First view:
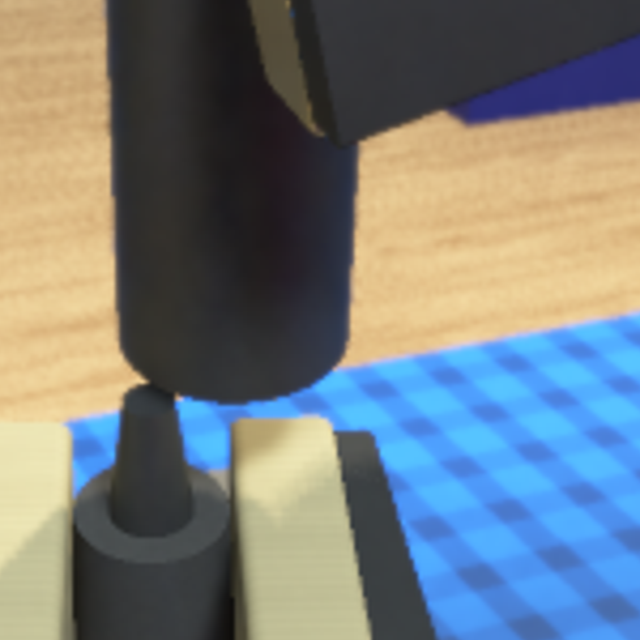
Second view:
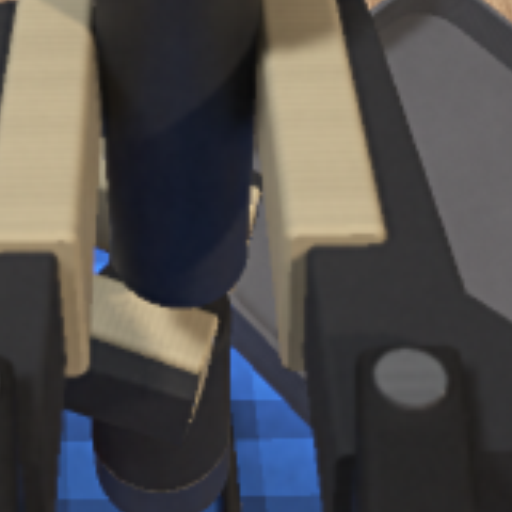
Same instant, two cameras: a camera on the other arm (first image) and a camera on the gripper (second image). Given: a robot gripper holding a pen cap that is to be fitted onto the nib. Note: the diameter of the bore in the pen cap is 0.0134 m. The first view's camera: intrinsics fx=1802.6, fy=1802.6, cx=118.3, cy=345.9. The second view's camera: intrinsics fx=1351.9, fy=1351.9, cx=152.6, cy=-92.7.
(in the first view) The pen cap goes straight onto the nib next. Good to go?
No. Shift the pen cap 5.5 mm left and 5.8 mm toward the camera. Then guide it straight on.
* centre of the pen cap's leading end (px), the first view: (232, 336)
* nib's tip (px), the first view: (149, 399)
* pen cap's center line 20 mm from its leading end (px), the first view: (235, 70)
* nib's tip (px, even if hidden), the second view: (149, 201)
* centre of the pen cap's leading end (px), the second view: (179, 249)
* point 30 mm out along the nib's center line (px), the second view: (140, 28)
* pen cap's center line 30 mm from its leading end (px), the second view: (177, 76)
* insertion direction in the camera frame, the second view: [0.03, 0.74, 0.67]
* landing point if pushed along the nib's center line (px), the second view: (179, 253)
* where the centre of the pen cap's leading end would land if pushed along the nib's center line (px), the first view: (232, 346)
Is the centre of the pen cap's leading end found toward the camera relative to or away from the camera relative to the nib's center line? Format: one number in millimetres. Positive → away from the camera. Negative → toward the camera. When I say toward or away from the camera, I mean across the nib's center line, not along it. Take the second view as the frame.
-7.3
